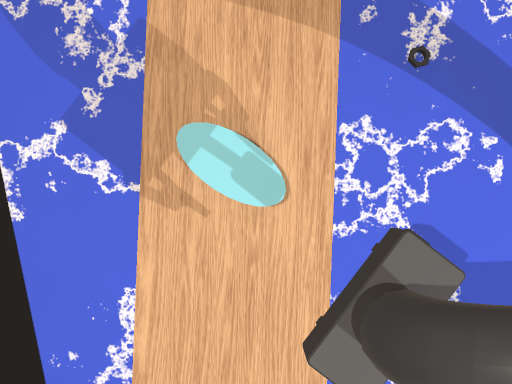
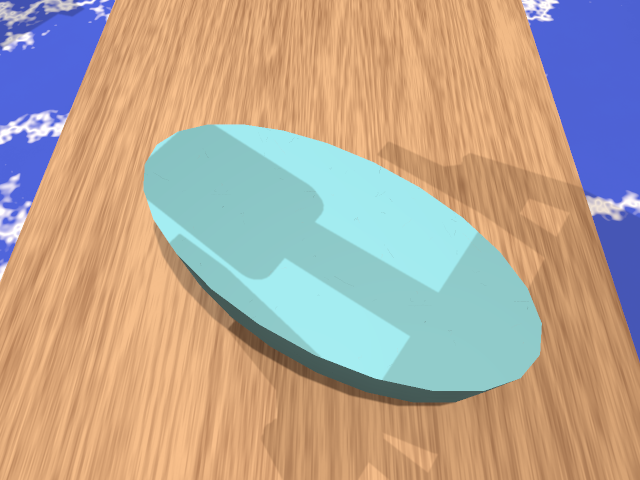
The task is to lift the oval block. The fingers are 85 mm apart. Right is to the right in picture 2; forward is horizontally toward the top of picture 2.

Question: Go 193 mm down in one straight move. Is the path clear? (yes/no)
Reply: yes
